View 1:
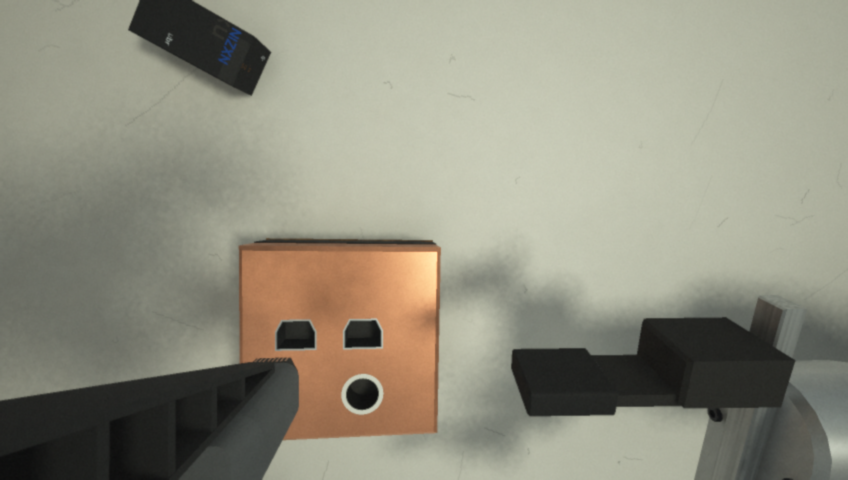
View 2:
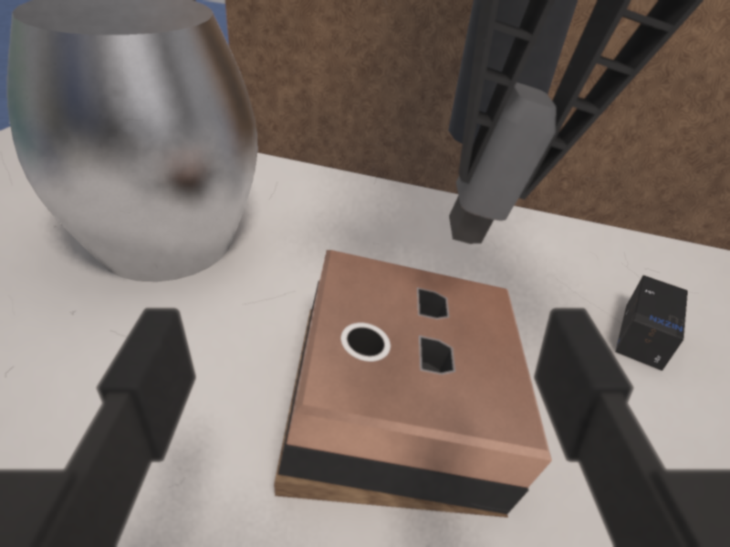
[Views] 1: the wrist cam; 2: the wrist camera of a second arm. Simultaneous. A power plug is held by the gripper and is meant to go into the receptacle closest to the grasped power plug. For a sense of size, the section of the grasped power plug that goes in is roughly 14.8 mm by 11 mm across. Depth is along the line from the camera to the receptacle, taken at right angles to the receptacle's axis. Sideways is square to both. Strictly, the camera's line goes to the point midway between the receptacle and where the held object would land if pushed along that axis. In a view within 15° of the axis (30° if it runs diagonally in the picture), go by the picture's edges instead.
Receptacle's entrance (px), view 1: (295, 335)
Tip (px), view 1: (273, 375)
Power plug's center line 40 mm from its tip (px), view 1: (213, 446)
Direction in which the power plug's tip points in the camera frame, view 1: [-0.11, 0.00, 0.99]
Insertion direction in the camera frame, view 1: [-0.11, -0.05, 0.99]
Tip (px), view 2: (464, 231)
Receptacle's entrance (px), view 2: (432, 304)
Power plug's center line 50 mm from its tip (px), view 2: (533, 95)
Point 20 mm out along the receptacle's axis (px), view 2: (449, 266)
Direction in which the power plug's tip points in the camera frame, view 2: [-0.28, 0.74, 0.61]
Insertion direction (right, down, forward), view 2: [-0.23, 0.75, 0.62]
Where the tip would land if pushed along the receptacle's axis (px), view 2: (431, 308)
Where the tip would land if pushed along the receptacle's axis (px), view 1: (302, 336)
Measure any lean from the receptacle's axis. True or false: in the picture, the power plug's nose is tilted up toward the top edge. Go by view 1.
False
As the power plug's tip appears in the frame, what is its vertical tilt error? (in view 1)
Tip tilted down
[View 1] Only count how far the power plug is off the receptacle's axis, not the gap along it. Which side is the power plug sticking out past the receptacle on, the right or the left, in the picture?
right
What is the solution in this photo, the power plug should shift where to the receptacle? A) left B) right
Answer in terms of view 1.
A
